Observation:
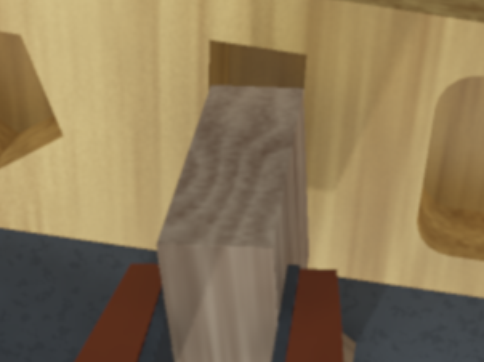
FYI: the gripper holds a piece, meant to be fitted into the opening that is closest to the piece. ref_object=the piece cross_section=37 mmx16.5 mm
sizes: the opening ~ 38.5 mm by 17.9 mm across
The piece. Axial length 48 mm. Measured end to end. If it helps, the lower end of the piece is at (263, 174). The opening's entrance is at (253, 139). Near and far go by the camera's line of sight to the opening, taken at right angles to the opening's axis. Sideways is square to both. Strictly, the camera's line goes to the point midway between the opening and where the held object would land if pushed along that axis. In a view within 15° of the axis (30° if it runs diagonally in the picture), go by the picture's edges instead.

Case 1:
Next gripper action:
Swing the piece's rear end 4° left, pivoting on its leading end. Twist it 6° clockwise, as seen from its rear end. Shift the piece 4.0 mm left and 2.4 mm to the near side. Then guide it straight in.

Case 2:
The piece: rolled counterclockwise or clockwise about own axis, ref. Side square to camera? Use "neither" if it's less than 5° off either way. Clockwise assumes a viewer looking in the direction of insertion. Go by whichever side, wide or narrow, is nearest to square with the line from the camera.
counterclockwise

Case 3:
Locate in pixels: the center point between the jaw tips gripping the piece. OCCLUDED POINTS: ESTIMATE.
(238, 288)

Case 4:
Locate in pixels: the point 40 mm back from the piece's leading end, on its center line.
(233, 309)

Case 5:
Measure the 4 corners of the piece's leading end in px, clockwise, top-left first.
(210, 85), (303, 88), (309, 253), (227, 250)

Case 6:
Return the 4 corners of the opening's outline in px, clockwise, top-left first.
(209, 39), (306, 54), (293, 228), (206, 215)

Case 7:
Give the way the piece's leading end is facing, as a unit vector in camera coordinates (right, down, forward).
[-0.01, -0.62, 0.78]

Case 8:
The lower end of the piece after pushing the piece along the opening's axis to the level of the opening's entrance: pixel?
(269, 157)
